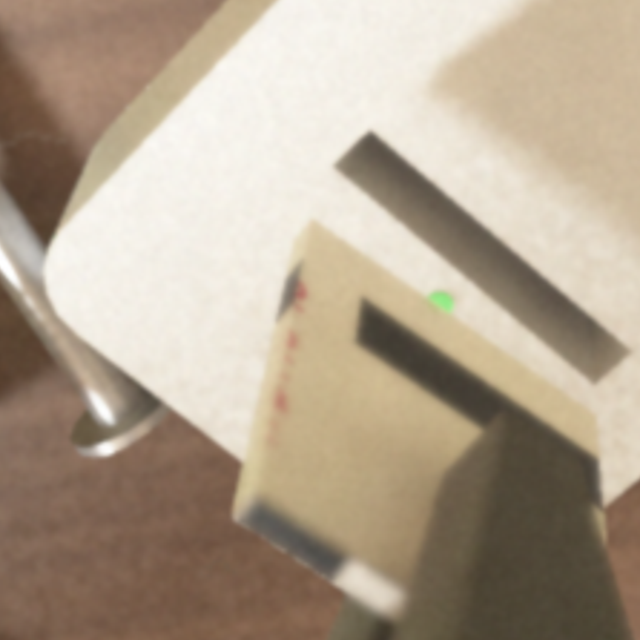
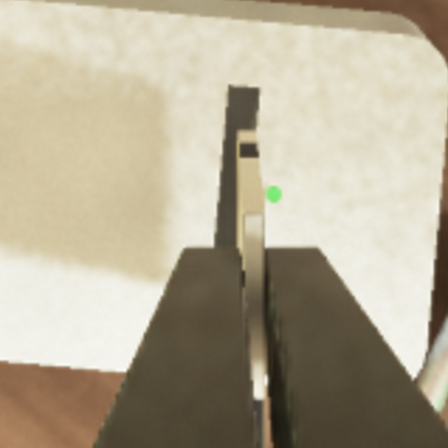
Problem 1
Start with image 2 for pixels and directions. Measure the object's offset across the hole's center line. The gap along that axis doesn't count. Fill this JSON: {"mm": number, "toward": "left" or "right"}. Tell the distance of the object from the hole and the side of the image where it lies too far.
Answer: {"mm": 1.2, "toward": "right"}

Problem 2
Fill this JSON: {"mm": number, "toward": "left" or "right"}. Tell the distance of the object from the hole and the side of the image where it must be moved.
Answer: {"mm": 1.2, "toward": "left"}

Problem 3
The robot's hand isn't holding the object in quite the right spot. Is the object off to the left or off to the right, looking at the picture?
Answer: It's off to the right.

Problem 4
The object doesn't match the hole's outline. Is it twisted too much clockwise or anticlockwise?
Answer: anticlockwise

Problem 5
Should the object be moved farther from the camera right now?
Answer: No

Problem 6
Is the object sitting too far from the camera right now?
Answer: Yes
